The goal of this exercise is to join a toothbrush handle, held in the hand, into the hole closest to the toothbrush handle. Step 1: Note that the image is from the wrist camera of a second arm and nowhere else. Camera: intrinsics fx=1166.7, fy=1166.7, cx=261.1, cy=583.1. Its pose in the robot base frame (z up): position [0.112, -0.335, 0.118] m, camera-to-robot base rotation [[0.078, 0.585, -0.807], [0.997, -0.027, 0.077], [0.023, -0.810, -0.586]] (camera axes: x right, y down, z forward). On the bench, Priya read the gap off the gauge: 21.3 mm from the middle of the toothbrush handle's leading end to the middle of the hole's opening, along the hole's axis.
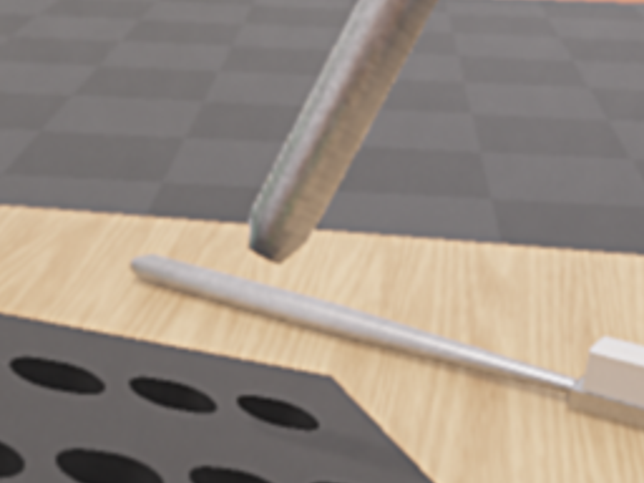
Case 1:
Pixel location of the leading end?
(264, 256)
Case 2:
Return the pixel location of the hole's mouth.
(173, 395)
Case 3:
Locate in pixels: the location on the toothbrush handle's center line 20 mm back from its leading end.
(342, 106)
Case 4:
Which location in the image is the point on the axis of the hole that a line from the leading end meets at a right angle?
(222, 242)
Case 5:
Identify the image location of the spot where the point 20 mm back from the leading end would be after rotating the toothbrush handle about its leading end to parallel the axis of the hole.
(318, 95)
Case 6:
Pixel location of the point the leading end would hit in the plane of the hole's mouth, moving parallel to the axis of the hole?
(213, 407)
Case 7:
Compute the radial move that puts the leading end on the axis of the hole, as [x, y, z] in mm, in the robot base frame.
[-0.4, -5.3, 1.7]
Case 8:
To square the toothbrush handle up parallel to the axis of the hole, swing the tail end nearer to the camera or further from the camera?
Nearer
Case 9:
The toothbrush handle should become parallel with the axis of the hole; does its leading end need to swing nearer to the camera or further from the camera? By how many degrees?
5.0° further
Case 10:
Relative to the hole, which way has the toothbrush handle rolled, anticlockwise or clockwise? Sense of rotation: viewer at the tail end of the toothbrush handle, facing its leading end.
Anticlockwise
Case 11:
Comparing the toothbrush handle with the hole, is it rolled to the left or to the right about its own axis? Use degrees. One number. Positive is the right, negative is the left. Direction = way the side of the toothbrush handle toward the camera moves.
+28.1
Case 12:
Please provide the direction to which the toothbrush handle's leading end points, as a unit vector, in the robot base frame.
[0.15, -0.47, -0.87]
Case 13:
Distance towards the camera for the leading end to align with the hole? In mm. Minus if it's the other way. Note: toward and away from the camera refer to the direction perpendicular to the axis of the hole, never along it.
+0.6
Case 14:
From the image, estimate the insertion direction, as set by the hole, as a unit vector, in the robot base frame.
[0.09, -0.31, -0.95]
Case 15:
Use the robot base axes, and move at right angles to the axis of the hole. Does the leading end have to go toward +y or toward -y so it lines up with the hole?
-y
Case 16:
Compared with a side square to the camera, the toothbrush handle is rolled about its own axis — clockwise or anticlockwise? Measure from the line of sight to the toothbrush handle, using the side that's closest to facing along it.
Clockwise
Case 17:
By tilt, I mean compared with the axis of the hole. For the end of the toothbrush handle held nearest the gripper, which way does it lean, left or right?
right
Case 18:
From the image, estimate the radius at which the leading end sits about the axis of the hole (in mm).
5.6
